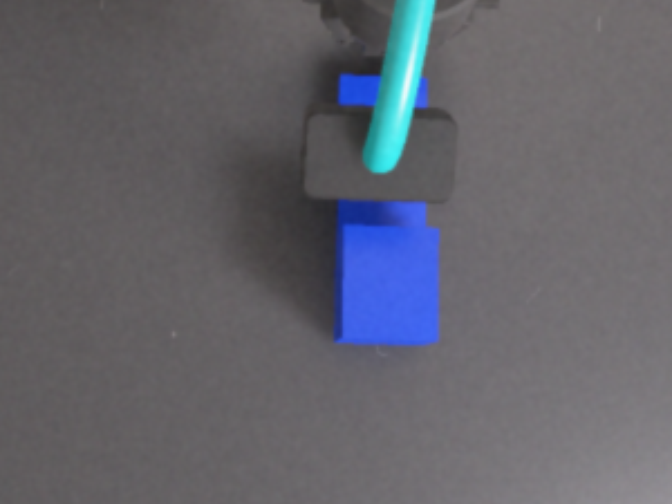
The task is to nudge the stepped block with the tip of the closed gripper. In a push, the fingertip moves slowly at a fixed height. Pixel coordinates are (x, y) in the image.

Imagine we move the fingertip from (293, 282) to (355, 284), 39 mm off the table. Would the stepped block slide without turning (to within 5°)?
No
